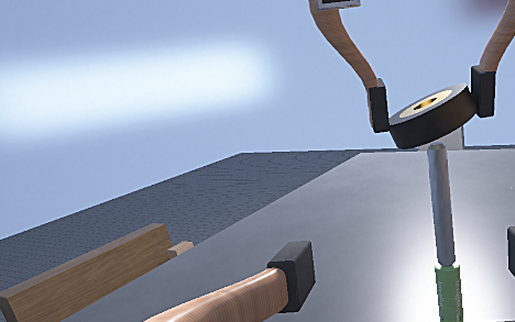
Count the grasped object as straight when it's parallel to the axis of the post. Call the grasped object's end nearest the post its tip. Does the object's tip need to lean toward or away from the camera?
It needs to lean toward the camera.
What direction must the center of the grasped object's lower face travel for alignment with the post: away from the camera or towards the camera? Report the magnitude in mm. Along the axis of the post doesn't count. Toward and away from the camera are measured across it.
Can't tell exactly from this view: somewhere between 4.0 mm towards and 7.0 mm away. I'd look again from closer, or from another side.
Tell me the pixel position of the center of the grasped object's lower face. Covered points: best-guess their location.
[436, 128]
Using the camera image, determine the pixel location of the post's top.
[436, 143]
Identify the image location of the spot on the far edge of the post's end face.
[436, 142]
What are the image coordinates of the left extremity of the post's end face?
[430, 144]
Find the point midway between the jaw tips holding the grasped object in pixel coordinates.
[431, 119]
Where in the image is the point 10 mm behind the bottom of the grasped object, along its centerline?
[427, 109]
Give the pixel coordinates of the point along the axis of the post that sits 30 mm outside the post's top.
[430, 78]
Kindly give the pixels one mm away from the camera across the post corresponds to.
0.4
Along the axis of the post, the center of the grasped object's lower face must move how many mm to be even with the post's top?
6.8 mm
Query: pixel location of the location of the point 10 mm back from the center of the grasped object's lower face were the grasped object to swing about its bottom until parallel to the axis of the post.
[434, 107]
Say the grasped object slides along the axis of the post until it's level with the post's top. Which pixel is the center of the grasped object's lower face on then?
[437, 142]
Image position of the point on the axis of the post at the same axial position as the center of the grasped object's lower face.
[434, 129]
